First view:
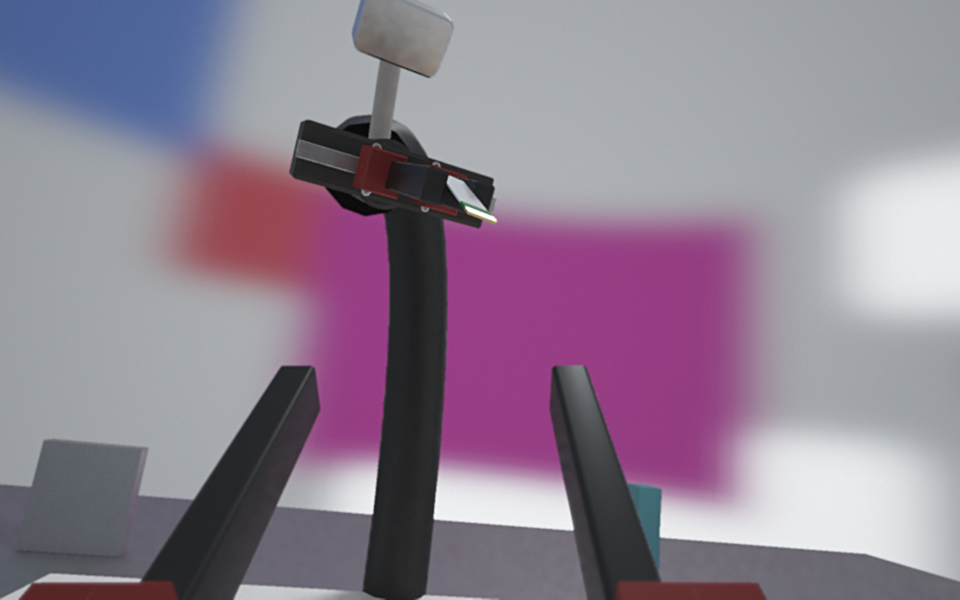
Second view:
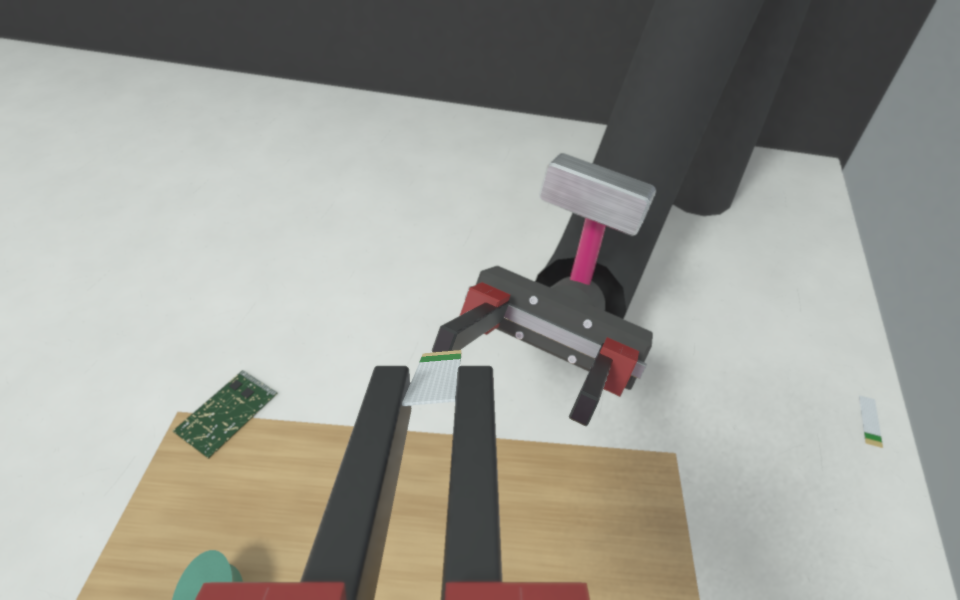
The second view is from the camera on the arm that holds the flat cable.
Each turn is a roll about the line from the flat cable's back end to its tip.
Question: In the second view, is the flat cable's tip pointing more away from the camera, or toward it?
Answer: Away
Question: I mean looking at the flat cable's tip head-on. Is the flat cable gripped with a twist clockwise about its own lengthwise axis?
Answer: Yes
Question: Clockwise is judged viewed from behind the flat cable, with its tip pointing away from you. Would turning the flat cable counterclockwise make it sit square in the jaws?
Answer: No
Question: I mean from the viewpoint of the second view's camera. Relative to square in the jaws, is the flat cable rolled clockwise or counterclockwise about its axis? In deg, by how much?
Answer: Counterclockwise, 5 degrees
